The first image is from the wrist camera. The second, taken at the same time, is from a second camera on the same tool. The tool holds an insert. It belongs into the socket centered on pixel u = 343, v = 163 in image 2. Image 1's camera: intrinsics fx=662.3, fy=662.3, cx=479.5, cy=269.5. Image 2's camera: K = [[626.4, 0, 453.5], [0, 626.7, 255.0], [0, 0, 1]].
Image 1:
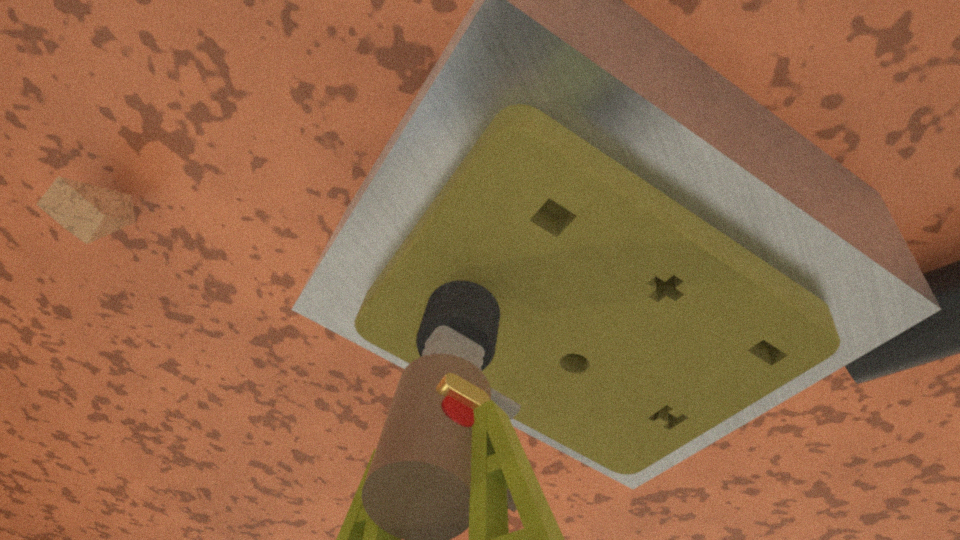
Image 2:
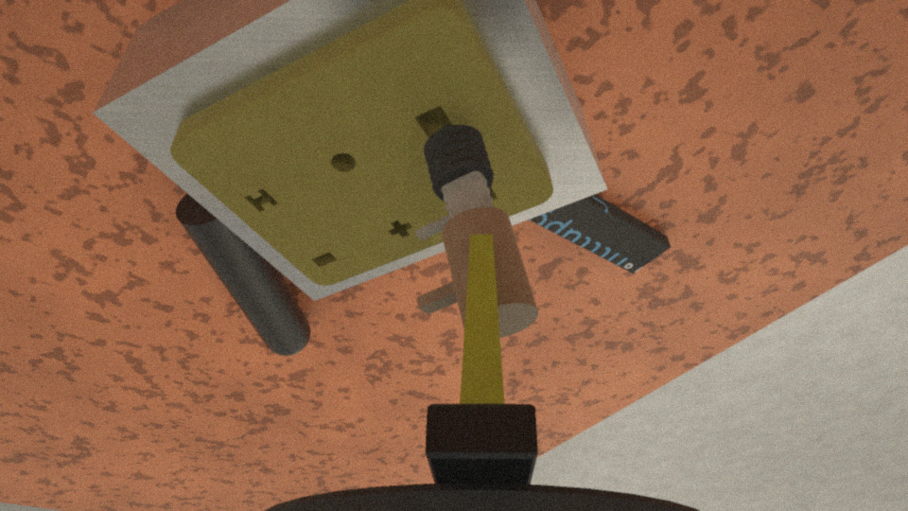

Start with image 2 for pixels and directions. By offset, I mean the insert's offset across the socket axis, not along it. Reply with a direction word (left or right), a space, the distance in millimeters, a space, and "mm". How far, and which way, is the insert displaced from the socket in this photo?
right 27 mm
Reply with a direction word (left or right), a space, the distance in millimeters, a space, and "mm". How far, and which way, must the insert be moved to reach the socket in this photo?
left 27 mm
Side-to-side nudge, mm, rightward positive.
-27 mm
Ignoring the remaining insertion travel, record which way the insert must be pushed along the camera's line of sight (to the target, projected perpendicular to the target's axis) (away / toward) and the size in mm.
Away, 13 mm
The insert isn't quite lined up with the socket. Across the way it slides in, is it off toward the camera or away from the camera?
toward
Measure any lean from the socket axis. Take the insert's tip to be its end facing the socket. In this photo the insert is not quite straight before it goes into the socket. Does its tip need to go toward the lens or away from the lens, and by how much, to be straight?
Away from the lens, 8°
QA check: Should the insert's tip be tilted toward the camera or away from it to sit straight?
The tip should be tilted 8° away from the camera.
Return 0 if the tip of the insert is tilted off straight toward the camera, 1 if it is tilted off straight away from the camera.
0
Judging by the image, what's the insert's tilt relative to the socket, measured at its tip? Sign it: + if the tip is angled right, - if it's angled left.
-9°
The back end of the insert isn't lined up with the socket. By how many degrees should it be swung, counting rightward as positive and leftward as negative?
-9°
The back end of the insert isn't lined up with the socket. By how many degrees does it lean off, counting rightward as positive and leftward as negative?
+9°
